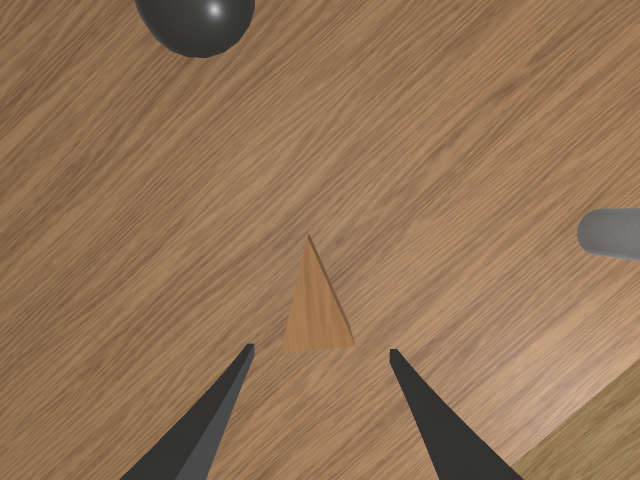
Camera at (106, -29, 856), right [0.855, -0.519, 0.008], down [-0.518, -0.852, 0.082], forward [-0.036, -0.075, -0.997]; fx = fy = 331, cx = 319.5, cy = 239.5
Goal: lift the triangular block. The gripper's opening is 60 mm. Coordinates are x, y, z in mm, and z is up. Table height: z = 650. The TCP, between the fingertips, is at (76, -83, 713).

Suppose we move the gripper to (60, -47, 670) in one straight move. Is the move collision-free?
No.

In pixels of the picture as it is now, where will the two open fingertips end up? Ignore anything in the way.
(211, 280) and (316, 284)
